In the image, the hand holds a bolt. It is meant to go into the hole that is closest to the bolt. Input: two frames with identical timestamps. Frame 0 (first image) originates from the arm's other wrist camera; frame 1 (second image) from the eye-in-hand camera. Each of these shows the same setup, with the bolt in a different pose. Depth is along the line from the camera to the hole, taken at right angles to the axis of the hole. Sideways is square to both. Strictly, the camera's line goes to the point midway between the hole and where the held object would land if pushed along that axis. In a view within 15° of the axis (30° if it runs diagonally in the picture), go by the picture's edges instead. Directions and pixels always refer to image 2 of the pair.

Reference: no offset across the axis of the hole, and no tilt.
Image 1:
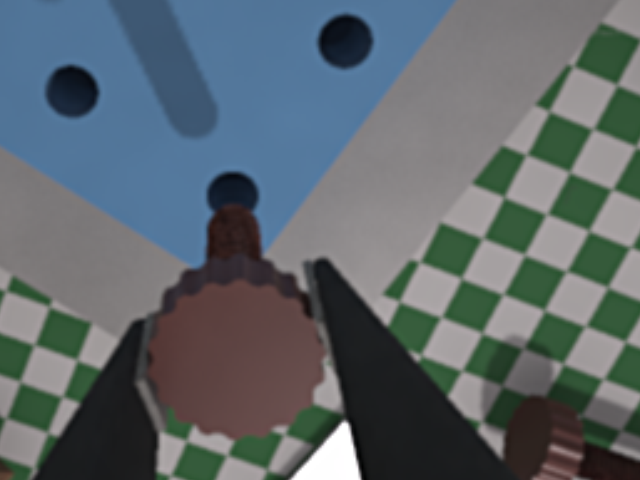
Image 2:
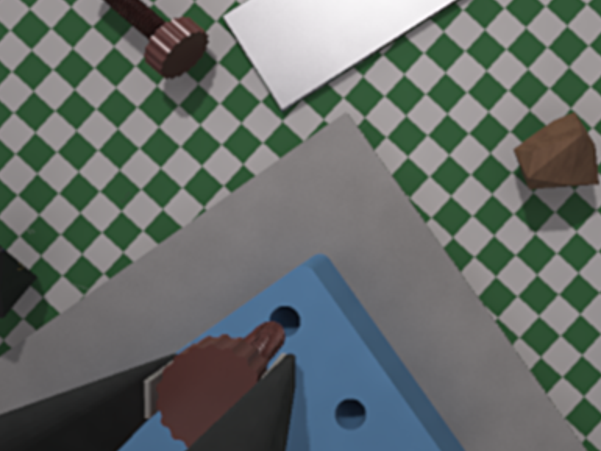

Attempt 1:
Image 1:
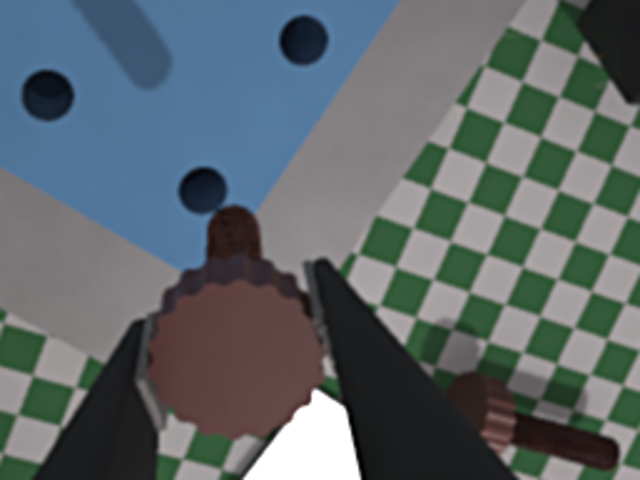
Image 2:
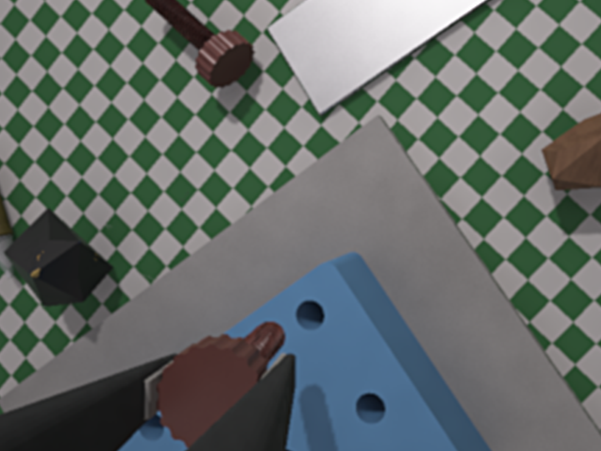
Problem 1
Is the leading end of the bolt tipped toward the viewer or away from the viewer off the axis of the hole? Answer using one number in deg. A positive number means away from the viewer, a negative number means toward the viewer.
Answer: +9
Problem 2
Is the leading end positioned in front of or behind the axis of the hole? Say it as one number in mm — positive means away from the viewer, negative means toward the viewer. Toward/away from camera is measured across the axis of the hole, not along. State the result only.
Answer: +1
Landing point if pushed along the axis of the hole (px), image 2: (305, 315)
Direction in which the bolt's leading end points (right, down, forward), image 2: [0.00, 0.00, 1.00]

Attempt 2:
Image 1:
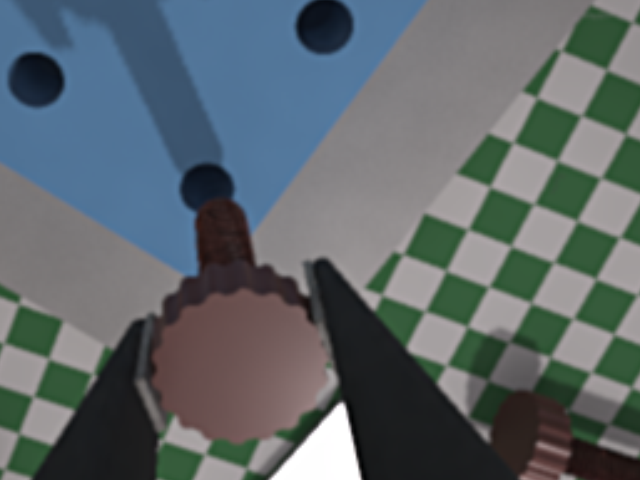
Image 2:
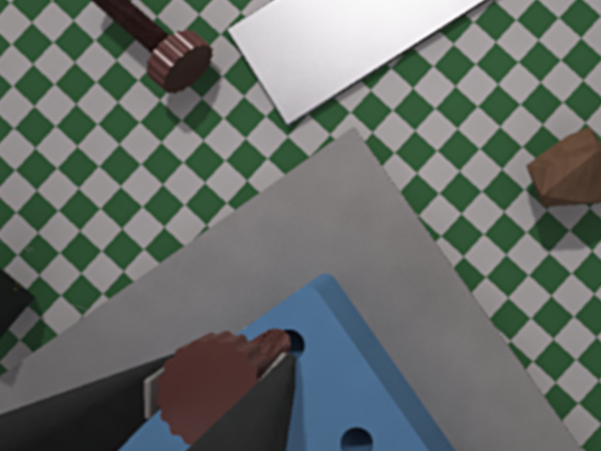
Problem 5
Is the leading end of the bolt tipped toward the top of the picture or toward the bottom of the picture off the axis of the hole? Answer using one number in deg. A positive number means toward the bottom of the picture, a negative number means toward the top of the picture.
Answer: +3
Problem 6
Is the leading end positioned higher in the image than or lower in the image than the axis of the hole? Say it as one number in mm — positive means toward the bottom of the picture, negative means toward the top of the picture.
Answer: -3
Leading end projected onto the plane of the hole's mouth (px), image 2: (284, 335)
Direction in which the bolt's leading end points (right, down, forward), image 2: [0.04, 0.07, 1.00]

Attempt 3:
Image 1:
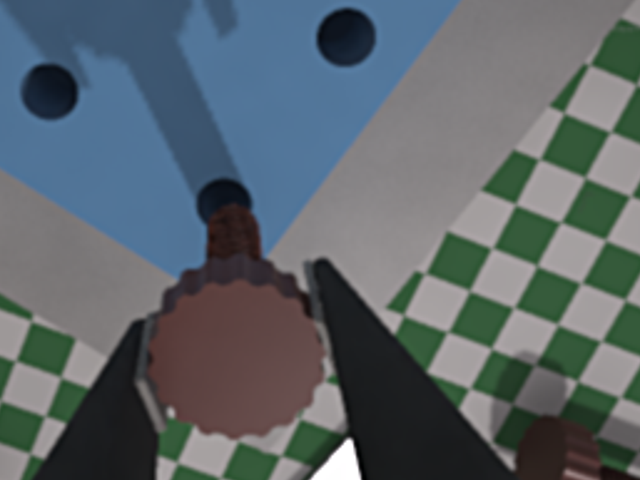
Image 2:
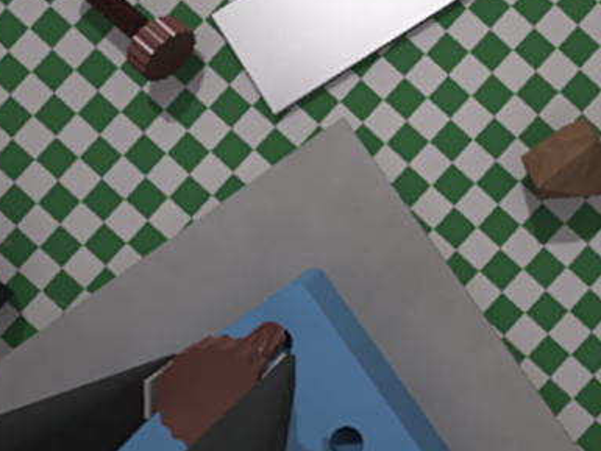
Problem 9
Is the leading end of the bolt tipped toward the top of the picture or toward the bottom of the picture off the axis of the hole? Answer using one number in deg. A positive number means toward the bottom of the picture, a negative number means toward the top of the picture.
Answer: 0
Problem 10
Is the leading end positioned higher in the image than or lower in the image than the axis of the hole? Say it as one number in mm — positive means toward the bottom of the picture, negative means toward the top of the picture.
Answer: -3
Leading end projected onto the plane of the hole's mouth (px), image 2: (274, 332)
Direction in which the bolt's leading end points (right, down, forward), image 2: [0.00, 0.00, 1.00]
